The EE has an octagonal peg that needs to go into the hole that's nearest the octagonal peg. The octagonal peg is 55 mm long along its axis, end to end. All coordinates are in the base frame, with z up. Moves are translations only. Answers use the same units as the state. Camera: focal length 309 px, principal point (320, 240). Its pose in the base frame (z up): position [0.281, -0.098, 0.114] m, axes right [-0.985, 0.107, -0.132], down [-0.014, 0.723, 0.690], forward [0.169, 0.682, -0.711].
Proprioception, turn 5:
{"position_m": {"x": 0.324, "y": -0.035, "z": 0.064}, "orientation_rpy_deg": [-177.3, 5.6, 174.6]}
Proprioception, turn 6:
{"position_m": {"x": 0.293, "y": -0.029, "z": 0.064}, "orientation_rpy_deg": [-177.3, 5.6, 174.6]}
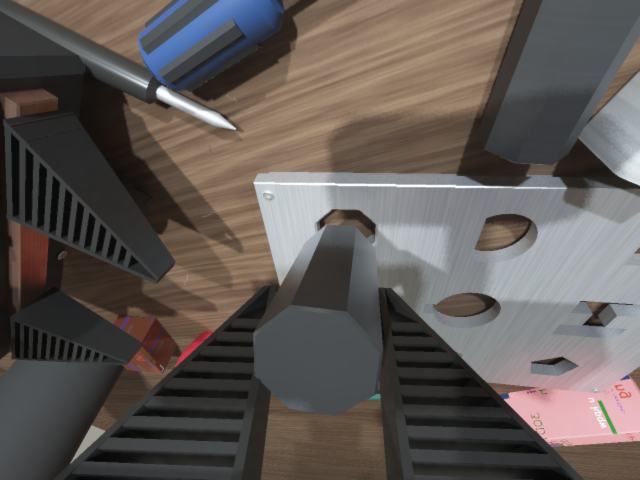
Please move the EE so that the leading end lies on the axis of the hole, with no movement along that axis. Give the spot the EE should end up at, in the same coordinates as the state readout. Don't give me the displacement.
{"x": 0.293, "y": -0.017, "z": 0.064}

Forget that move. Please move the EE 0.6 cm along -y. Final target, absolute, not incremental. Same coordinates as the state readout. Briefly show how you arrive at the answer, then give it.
Now at {"x": 0.293, "y": -0.029, "z": 0.064}
Move by {"x": 0.000, "y": -0.006, "z": 0.000}
x: 0.293 + 0.000 = 0.293
y: -0.029 - 0.006 = -0.035
z: 0.064 + 0.000 = 0.064
So: {"x": 0.293, "y": -0.035, "z": 0.064}

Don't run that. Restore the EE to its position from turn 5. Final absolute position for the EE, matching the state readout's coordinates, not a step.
{"x": 0.324, "y": -0.035, "z": 0.064}
